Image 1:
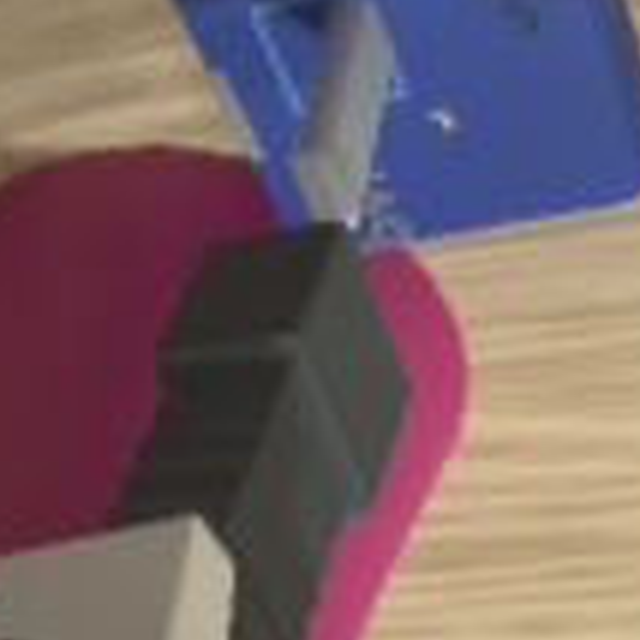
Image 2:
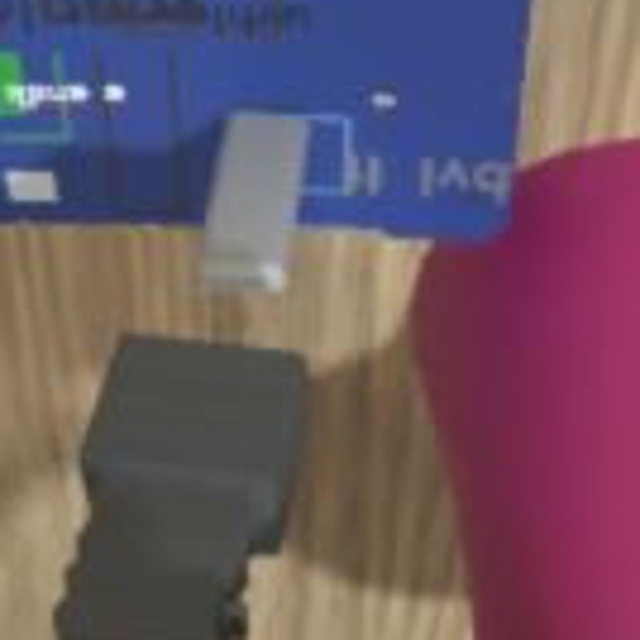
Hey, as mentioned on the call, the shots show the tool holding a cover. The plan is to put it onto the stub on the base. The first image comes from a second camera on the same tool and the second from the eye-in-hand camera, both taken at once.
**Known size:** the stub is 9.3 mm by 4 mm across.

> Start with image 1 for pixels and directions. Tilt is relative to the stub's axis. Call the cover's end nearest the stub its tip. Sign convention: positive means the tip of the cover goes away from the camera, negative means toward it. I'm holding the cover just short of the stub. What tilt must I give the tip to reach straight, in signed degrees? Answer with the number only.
-3
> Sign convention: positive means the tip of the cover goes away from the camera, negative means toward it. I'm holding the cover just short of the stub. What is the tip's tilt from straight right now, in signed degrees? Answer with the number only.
3
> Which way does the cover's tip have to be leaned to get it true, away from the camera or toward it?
Toward
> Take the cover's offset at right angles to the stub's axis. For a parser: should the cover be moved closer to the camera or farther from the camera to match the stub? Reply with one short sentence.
It should be moved farther from the camera.
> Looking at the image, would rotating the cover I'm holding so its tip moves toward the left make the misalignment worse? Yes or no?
No
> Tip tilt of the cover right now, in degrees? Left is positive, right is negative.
-6°
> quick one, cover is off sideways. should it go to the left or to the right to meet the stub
to the left
